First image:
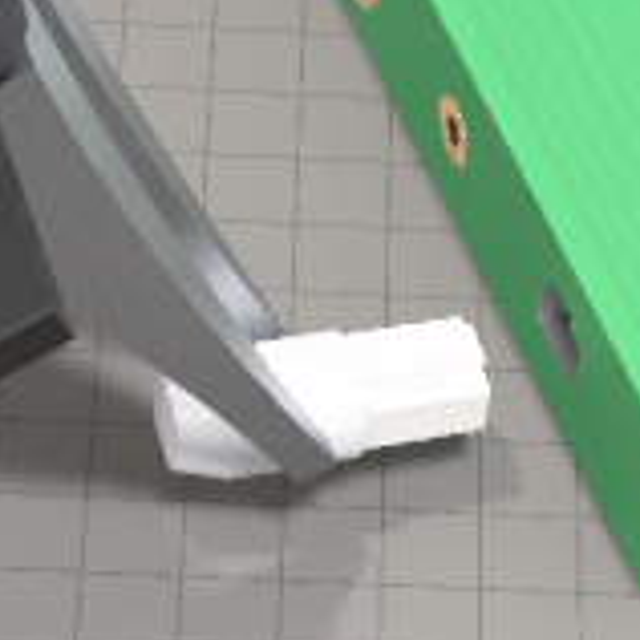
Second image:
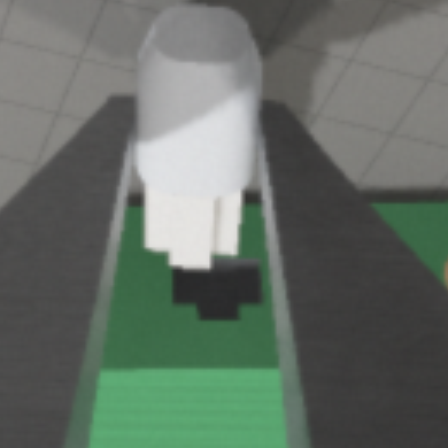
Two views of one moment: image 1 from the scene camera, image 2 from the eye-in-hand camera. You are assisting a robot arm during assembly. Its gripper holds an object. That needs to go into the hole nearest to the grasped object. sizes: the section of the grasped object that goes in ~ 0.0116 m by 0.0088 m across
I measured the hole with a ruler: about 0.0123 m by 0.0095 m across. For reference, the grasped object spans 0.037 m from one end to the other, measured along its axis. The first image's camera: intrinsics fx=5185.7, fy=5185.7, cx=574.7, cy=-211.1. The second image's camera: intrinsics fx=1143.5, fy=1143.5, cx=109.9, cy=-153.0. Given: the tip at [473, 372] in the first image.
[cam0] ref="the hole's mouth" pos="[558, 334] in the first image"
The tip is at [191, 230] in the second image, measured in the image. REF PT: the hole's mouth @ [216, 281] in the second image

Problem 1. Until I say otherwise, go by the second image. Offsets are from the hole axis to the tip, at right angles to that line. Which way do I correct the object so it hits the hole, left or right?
right
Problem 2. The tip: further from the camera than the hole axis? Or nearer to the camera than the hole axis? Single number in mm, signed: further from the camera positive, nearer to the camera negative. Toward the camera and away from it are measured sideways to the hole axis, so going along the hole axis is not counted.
-0.7
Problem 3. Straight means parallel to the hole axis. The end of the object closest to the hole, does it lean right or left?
It leans left.
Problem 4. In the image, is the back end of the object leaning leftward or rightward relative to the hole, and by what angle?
Rightward, 3°
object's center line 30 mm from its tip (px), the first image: [226, 413]
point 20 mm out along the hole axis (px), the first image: [398, 370]
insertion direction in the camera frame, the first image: [0.93, -0.18, 0.33]
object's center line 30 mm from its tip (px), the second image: [198, 76]
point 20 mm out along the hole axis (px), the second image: [216, 186]
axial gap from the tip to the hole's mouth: 12.0 mm
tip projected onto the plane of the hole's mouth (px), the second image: [192, 285]
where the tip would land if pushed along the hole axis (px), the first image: [568, 350]
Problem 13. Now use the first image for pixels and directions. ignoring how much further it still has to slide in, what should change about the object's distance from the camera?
make it farther
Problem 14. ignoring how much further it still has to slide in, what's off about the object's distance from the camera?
it's too close
